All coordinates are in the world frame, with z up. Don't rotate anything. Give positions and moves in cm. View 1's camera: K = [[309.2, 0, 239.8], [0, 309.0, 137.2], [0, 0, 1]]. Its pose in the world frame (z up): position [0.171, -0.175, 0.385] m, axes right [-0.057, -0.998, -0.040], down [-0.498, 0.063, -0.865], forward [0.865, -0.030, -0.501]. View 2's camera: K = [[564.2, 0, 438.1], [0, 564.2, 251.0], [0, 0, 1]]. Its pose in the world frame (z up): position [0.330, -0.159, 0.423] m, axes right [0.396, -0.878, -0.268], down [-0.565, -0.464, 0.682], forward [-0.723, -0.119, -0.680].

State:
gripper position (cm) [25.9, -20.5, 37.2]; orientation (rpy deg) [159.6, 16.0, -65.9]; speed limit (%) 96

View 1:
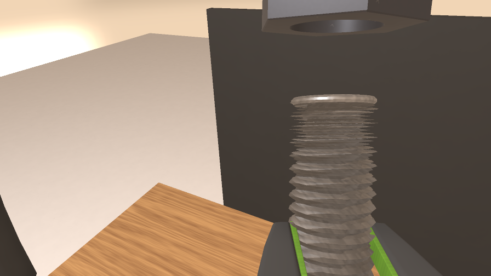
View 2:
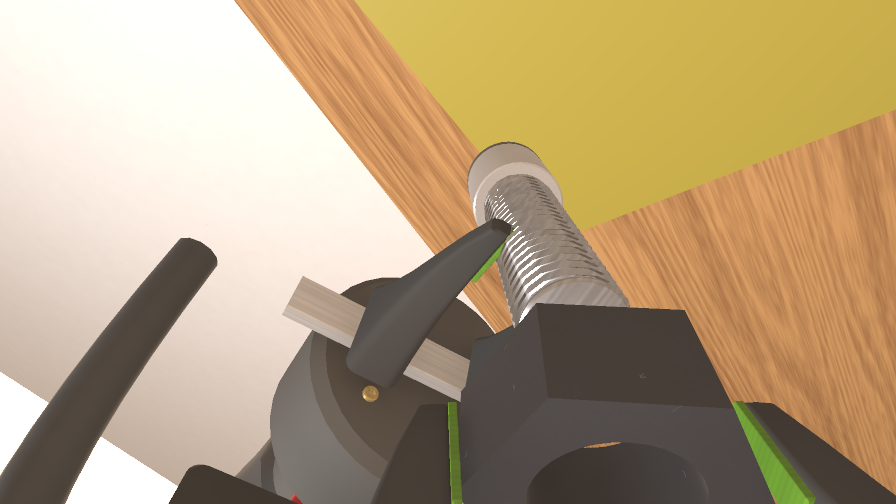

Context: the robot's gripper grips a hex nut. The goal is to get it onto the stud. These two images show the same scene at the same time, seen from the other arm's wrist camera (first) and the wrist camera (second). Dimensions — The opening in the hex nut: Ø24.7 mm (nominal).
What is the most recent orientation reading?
[159.6, 16.0, -65.9]
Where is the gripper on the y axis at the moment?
-20.5 cm
